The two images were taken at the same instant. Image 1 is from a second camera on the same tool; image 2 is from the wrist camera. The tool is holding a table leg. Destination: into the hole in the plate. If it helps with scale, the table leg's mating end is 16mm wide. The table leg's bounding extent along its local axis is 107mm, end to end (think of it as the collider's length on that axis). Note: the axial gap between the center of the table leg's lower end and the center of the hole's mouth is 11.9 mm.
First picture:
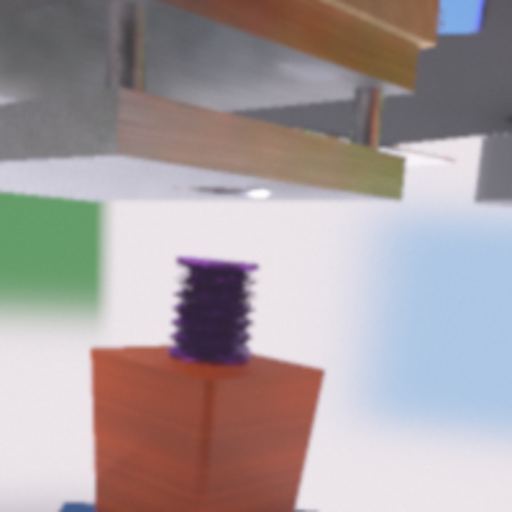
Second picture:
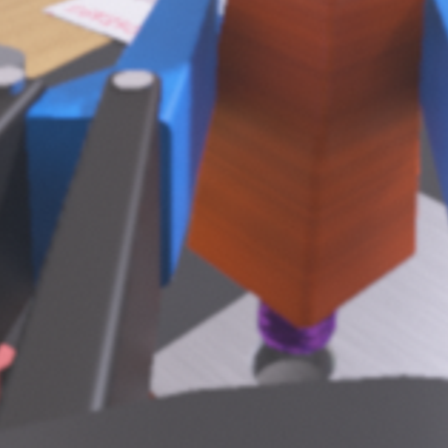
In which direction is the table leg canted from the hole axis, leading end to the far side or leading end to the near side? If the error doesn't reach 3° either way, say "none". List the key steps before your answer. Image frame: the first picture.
If it were straight, the table leg would be seen about 91° from end-on
It's seen about 91° from end-on
Its back end leans 91 - 91 = 0°
Answer: none

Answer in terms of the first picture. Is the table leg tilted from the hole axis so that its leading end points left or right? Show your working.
Leading end at (217, 259)
30 mm back along its center line: (203, 422)
If it were straight, that would be at (209, 423)
The difference has a component of 6.6 px left
At about 5.3 px/mm, that's 6.6 / 5.3 = 1.2 mm
Its back end leans asin(1.2 / 30) = 2° that way, so its leading end points right
Answer: right

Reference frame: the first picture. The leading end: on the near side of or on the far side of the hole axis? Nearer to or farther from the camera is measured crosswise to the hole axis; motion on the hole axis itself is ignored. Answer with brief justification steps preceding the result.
The first picture: leading end at (217, 259), hole at (222, 191)
The second picture: leading end at (296, 326), hole at (292, 360)
Let g be the gap along the axis, d the offset away from the first picture's camera, and s the offset to the right in the first picture
s ≈ -0.2 mm
In the first picture it looks 11.6 mm out along the axis: 1.0 g + 0.07 d = 11.6
In the second picture it looks 5.9 mm out along the axis: 0.74 g + 0.67 d - 0.04 s = 5.9
Solving: g = 11.9 mm, d = -4.4 mm
Answer: near side

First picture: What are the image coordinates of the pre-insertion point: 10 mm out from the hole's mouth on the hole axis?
(219, 248)

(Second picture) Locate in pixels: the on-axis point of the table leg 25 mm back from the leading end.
(306, 214)

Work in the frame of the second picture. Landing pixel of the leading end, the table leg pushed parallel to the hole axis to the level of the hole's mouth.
(293, 377)

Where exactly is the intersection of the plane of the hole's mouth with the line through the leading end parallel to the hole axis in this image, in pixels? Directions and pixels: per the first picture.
(221, 189)

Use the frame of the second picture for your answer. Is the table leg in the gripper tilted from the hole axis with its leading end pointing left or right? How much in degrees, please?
2° left

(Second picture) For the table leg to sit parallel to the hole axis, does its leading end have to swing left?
no
